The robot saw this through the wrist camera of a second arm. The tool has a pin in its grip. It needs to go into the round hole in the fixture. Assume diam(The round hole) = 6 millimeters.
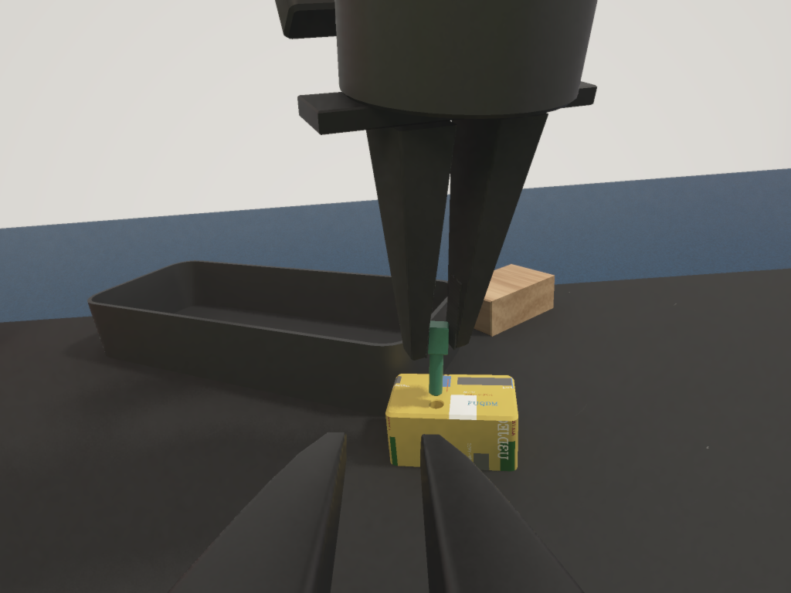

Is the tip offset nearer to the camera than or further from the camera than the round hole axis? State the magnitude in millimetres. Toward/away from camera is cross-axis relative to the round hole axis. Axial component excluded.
0.0 mm

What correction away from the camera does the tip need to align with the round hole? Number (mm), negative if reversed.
0.0

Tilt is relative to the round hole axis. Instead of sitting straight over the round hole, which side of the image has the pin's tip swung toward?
Left

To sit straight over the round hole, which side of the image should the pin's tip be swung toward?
Right

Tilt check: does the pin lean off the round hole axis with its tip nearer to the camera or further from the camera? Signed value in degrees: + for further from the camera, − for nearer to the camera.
-7

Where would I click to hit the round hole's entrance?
[436, 403]

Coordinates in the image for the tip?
[435, 393]

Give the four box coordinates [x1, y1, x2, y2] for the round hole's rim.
[429, 399, 443, 408]

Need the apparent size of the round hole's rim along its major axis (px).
14 px

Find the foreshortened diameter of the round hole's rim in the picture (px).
8 px

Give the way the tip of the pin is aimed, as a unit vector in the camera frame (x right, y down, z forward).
[0.00, 0.97, 0.26]

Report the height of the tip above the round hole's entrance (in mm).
5.0 mm

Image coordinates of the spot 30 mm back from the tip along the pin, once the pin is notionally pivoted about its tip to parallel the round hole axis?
[431, 329]

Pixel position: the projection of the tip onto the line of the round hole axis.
[435, 393]

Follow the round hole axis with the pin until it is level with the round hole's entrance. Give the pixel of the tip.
[436, 404]
